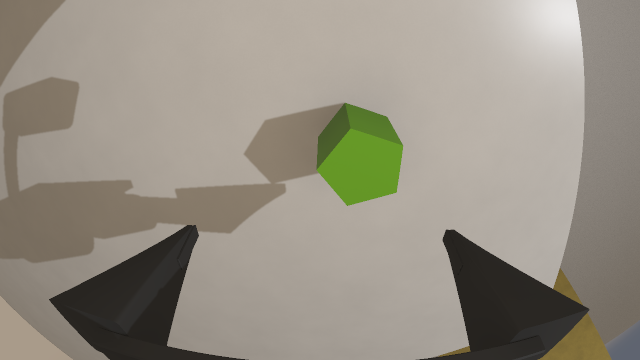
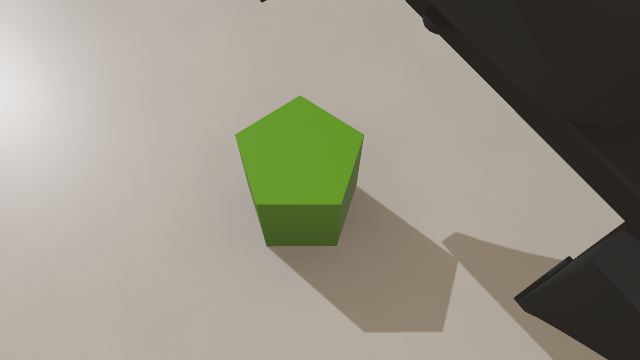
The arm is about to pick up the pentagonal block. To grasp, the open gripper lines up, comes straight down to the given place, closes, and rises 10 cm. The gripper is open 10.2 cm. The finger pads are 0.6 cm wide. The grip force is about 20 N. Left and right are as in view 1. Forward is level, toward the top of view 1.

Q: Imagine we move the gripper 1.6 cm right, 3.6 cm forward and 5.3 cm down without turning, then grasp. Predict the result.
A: It slips out as the fingers close.
